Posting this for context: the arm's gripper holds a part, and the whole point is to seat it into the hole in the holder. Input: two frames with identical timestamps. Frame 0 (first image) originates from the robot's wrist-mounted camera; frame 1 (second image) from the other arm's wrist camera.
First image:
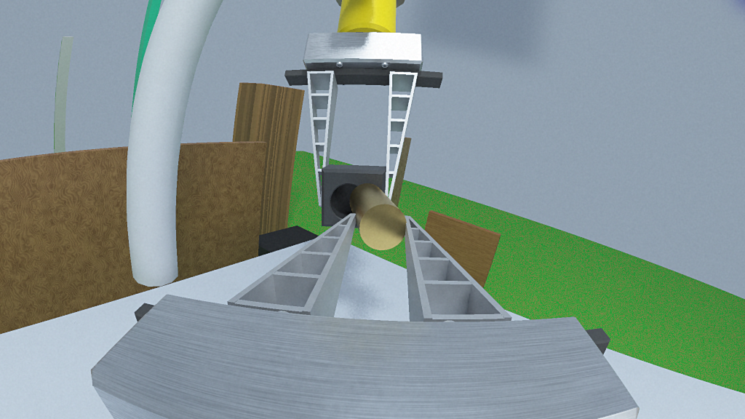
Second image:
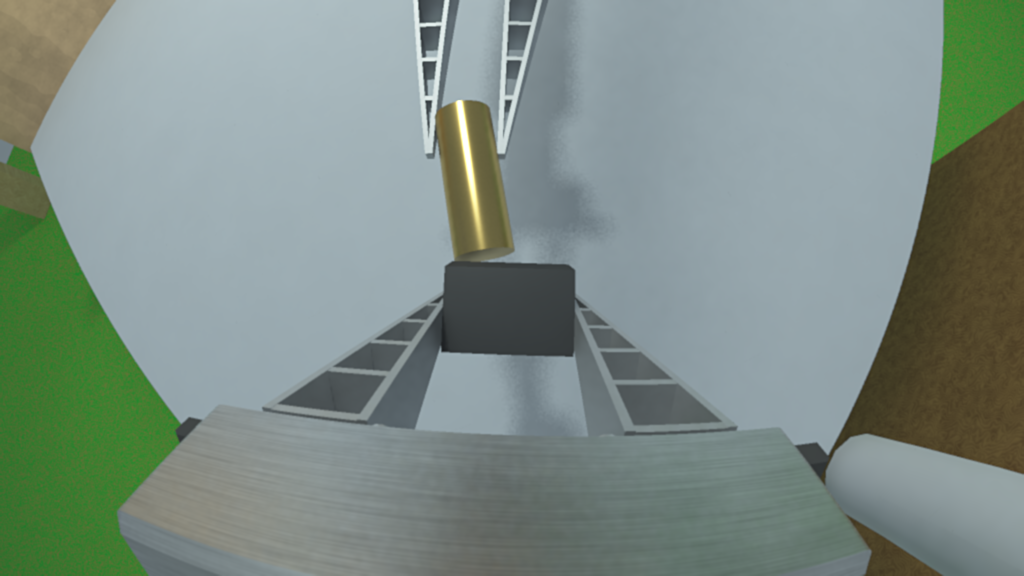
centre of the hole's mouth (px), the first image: (348, 202)
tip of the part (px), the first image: (367, 200)
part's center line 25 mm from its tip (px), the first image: (372, 210)
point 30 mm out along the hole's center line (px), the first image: (341, 213)
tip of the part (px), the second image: (484, 255)
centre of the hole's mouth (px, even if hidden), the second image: (518, 270)
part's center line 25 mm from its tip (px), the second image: (474, 190)
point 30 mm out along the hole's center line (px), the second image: (521, 192)
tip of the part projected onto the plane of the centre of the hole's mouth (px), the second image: (483, 268)
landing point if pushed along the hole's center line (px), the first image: (367, 199)

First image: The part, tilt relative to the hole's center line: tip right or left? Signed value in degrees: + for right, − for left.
-11

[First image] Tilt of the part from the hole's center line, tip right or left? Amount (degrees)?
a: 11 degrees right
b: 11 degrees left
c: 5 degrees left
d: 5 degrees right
b

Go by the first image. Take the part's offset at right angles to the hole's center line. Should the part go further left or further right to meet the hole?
left

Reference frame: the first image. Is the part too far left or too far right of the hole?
right

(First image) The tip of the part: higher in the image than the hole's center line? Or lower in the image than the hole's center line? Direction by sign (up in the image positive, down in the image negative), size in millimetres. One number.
2

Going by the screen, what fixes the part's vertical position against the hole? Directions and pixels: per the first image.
Bring it lower

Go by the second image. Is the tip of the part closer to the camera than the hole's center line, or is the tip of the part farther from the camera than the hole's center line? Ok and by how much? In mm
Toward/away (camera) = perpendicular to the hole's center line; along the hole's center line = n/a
2 mm closer

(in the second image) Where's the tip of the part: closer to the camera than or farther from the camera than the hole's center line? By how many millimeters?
2 mm closer
